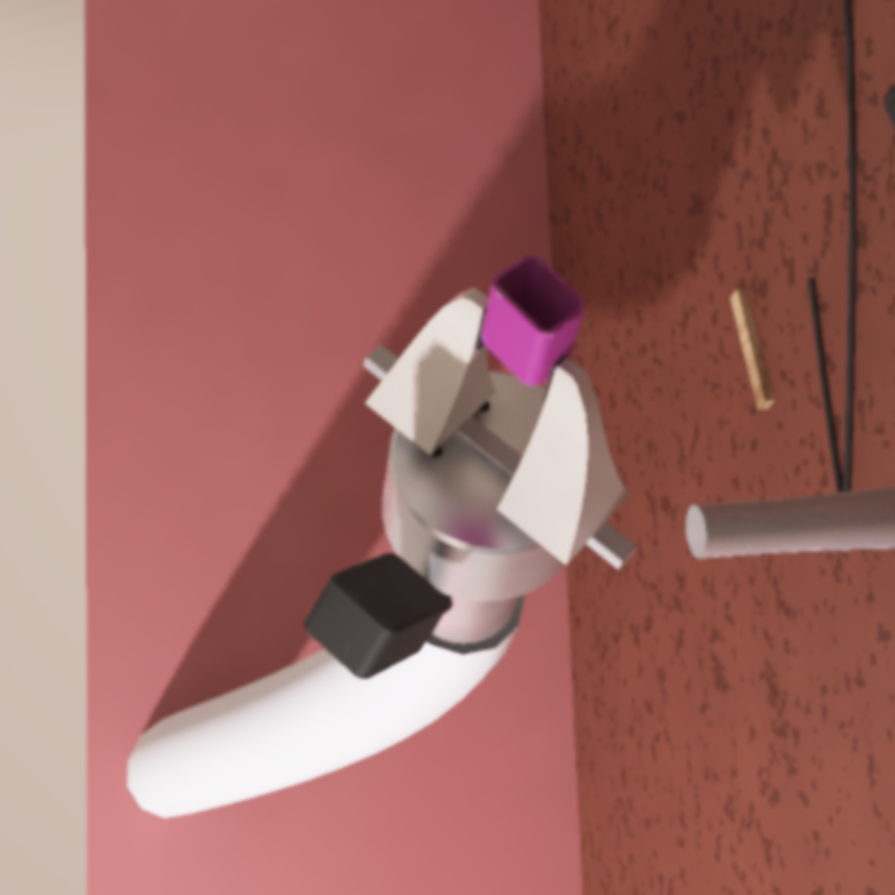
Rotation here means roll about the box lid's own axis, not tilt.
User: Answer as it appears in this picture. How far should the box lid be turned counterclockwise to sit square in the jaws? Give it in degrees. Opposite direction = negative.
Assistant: 8
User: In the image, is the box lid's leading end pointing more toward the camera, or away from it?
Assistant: Toward
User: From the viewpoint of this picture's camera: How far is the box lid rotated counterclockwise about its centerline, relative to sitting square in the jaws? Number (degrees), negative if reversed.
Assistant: -8
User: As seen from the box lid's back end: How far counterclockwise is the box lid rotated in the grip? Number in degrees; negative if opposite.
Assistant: 8
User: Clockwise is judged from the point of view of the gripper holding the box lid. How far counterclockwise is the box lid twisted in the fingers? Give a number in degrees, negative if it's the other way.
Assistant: 8
